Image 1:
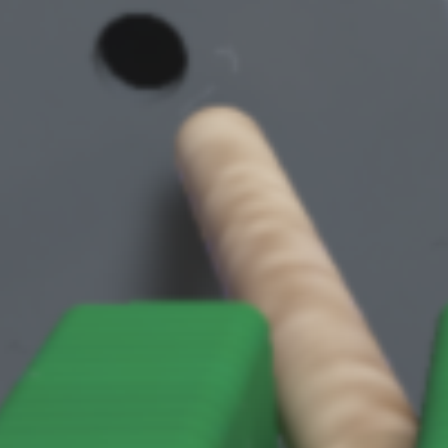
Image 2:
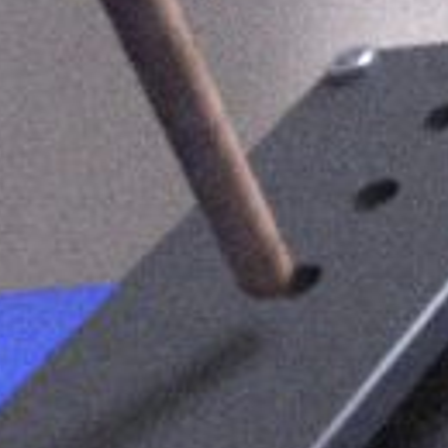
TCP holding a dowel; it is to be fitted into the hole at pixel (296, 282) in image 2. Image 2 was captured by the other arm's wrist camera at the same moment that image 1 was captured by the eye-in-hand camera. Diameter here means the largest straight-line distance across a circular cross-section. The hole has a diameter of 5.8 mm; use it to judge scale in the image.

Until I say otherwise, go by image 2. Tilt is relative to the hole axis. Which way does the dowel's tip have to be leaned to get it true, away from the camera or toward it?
Toward
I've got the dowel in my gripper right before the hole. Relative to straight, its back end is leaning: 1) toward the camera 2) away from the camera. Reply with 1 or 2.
1
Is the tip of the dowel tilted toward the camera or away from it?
away
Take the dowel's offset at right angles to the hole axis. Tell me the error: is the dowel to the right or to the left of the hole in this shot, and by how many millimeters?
To the left, 2.5 millimeters
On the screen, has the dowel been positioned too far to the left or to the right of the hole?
It has been positioned too far to the left.
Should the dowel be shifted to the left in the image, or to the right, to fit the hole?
It should be shifted to the right.
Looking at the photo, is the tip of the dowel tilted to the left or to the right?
To the left.
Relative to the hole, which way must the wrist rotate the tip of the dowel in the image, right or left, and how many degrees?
Right, 3 degrees
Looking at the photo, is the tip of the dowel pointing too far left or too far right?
It's pointing too far left.
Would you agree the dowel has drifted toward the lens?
Yes
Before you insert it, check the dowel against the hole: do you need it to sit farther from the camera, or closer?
Farther
